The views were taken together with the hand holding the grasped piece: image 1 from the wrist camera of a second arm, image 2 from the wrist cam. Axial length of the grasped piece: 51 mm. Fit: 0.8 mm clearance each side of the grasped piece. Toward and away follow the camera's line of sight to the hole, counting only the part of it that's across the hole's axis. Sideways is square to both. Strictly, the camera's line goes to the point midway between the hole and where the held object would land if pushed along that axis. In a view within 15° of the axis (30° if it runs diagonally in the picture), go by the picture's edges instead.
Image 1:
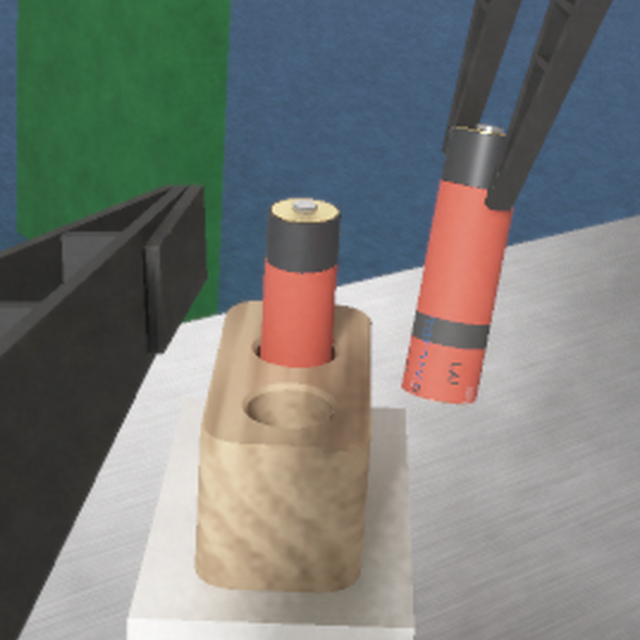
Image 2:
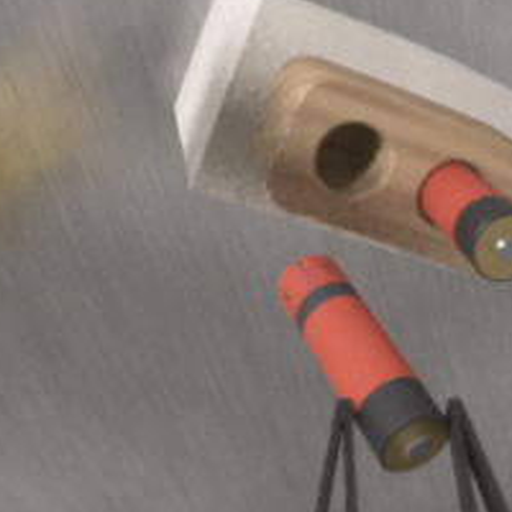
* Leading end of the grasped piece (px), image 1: [438, 395]
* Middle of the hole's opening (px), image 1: [290, 405]
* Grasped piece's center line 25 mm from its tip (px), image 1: [463, 263]
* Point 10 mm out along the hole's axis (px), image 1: [292, 356]
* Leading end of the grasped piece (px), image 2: [308, 281]
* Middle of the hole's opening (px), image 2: [353, 160]
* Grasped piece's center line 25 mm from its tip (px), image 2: [357, 355]
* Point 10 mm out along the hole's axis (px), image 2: [365, 174]
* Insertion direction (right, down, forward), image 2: [-0.18, -0.56, 0.80]
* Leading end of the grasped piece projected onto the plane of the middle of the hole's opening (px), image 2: [304, 274]
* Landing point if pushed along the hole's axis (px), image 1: [436, 412]
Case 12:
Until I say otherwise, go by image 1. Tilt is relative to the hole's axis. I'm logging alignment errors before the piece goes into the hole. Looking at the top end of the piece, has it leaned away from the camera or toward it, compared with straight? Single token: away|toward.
away
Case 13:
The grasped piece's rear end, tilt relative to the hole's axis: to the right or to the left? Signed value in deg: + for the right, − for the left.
+7
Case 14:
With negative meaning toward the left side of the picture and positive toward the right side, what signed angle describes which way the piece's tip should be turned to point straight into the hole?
+7°
